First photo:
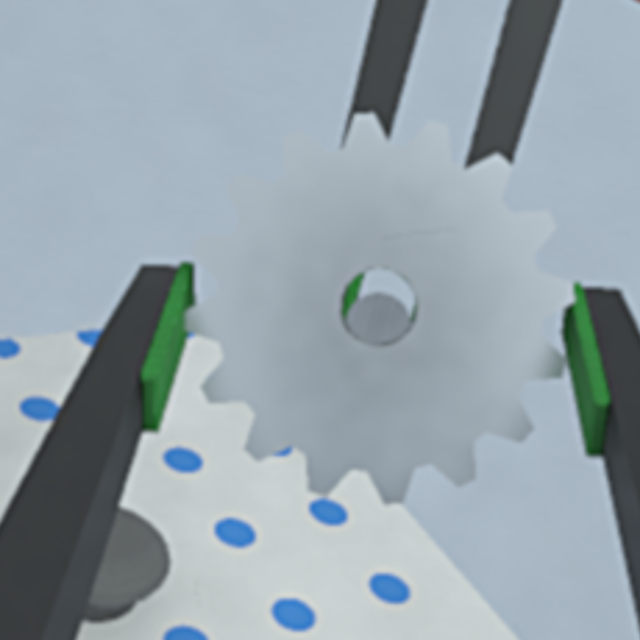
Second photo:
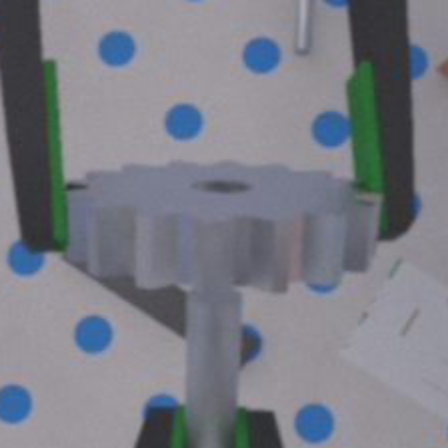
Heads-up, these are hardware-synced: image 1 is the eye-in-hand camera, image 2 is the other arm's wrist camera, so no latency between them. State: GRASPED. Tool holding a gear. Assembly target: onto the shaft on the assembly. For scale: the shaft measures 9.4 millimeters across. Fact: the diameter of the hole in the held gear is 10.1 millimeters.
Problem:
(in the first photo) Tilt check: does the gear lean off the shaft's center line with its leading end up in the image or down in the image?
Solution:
up

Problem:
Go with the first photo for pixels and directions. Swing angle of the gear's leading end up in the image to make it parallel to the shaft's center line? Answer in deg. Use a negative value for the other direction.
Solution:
-3

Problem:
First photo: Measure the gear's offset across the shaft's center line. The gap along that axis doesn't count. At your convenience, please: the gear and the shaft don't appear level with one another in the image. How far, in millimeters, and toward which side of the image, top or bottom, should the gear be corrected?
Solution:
Toward the bottom, 2 mm
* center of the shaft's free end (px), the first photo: (378, 325)
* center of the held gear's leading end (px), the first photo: (378, 305)
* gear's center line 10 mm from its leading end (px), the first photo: (378, 307)
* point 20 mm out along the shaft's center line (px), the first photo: (378, 320)
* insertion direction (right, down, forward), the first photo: [0.02, 0.13, 0.99]
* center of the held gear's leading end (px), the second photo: (220, 249)
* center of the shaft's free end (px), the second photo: (215, 295)
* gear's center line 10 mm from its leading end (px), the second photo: (222, 188)
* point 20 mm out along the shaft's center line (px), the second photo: (219, 178)
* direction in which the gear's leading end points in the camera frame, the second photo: [-0.02, 0.93, 0.37]
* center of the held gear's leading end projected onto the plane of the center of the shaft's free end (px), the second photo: (218, 300)
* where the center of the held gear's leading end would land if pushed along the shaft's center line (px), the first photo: (378, 308)
